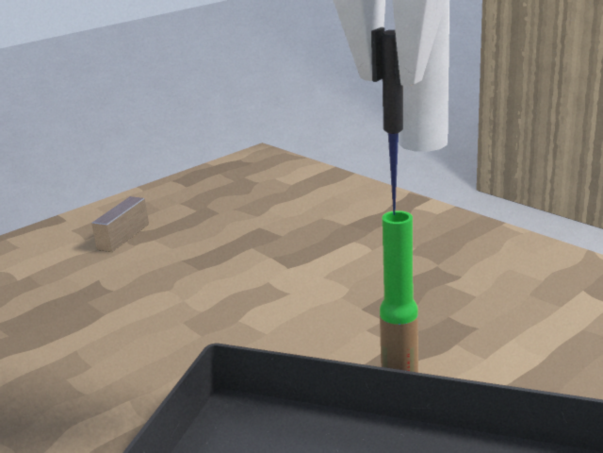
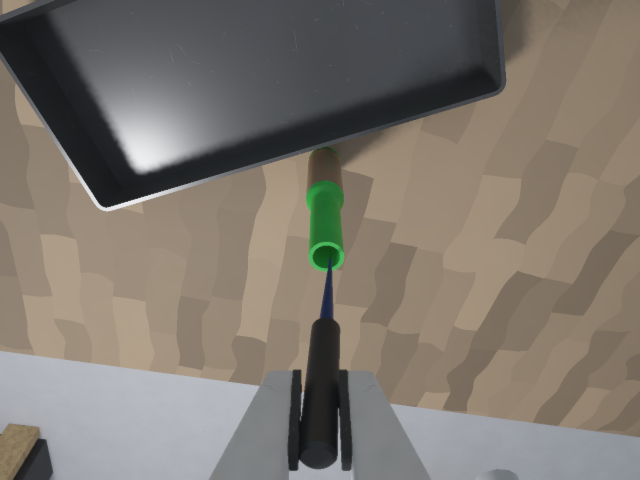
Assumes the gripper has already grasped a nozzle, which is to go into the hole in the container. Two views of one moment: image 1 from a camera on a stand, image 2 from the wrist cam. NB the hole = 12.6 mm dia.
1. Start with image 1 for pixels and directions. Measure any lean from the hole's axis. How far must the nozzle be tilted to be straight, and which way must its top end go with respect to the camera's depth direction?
6 degrees, top end away from the camera
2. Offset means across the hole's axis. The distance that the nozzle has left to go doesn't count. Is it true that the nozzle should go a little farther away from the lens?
No
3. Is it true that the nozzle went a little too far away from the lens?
Yes
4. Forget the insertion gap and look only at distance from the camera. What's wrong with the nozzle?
Too far from the camera.
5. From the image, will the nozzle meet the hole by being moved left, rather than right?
No
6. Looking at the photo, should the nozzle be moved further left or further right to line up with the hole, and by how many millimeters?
Further right, 2 mm
